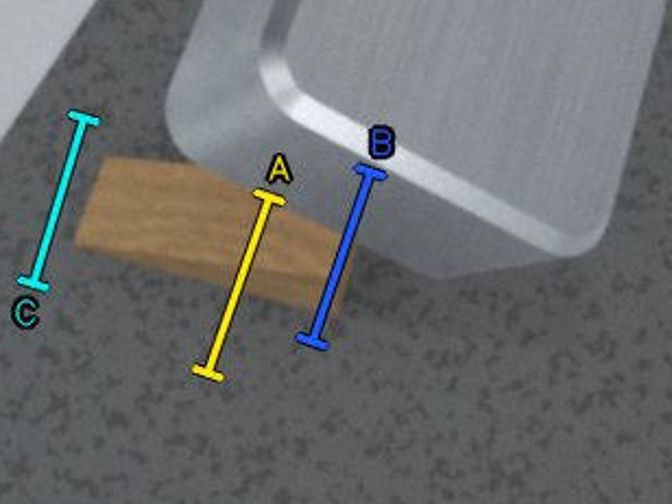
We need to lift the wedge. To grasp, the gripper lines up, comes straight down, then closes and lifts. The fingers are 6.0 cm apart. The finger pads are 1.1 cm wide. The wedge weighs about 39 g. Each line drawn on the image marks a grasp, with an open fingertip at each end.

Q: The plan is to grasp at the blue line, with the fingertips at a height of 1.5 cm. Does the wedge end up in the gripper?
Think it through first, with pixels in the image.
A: Open fingertips: [312, 341] and [370, 172]
Way in: clear.
The fingers overlap it by 2.5 cm from their tips.
Width at the pads: 3.2 cm
Once gripped, the pads press on it head-on.
Weight: about 39 g
Center of mass: [253, 232], 3.1 cm horizontally from the middle of where it's gripped
The pads can hold that.
Answer: Yes
